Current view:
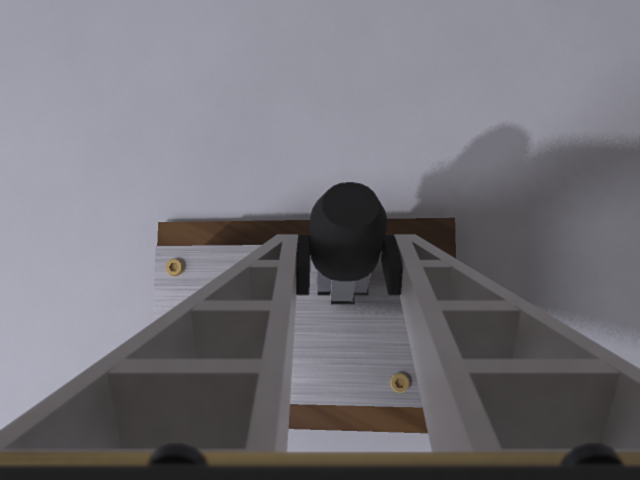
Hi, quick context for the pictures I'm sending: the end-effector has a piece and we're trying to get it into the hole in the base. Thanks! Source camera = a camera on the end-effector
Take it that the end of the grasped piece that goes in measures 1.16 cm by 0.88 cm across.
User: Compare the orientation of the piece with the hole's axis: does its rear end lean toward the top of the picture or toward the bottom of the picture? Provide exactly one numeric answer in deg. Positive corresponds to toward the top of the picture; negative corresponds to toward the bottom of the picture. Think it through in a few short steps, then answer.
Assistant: Tip at (341, 279)
30 mm back along its center line: (348, 220)
If it were straight, that would be at (326, 268)
The difference has a component of 48.6 px toward the top of the picture
At about 5.33 px/mm, that's 48.6 / 5.33 = 9.1 mm
Its rear end leans asin(9.1 / 30) = 18° that way, so its tip points toward the bottom of the picture
So: 18

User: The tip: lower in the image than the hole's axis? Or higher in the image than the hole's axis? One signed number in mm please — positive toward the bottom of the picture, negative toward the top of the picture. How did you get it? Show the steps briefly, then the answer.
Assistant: Tip at (341, 279), hole at (342, 280)
Gap along the axis ≈ 3.9 mm
Pushed straight in, it lands at (343, 280)
Its miss has a component of 0.0 px toward the top of the picture
Scale that way ≈ 4.15 px/mm
Offset = 0.0 / 4.15 = 0.0 mm
So: 0.0

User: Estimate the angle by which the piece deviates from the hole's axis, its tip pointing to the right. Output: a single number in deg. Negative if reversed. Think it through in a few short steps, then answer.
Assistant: Tip at (341, 279)
30 mm back along its center line: (348, 220)
If it were straight, that would be at (326, 268)
The difference has a component of 21.7 px to the right
At about 5.35 px/mm, that's 21.7 / 5.35 = 4.1 mm
Its rear end leans asin(4.1 / 30) = 8° that way, so its tip points to the left
So: -8

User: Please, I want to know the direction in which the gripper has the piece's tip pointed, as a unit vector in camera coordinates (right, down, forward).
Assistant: [-0.01, 0.43, 0.90]

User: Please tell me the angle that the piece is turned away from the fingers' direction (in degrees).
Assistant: 50
